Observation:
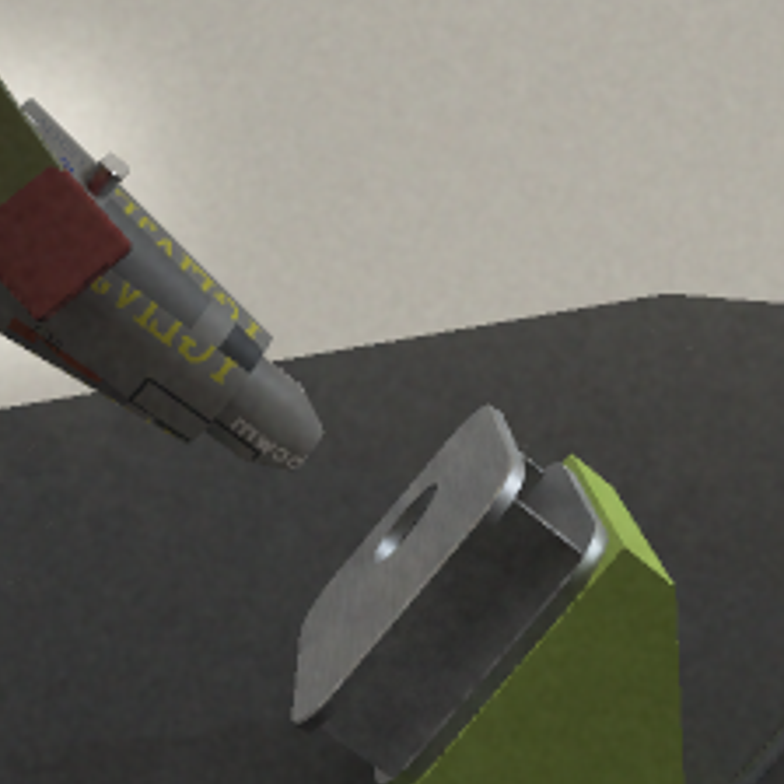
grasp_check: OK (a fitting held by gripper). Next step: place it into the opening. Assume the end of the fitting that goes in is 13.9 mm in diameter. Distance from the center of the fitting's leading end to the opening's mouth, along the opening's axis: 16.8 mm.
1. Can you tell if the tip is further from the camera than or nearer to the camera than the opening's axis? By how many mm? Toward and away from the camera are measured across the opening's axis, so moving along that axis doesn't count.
Can't tell exactly from this view: probably between 5.0 mm further and 18.0 mm further. I'd look again from closer, or from another side.
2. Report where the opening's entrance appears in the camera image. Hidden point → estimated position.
[405, 523]
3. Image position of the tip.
[307, 450]
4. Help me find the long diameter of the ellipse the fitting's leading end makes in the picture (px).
51 px
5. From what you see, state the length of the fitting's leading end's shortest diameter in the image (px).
8 px
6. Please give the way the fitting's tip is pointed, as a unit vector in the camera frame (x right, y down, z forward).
[0.73, 0.59, 0.35]
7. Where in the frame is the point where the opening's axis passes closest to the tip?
[313, 452]
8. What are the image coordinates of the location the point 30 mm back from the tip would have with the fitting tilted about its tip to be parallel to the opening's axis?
[139, 320]
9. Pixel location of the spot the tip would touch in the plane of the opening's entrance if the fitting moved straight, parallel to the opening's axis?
[396, 519]
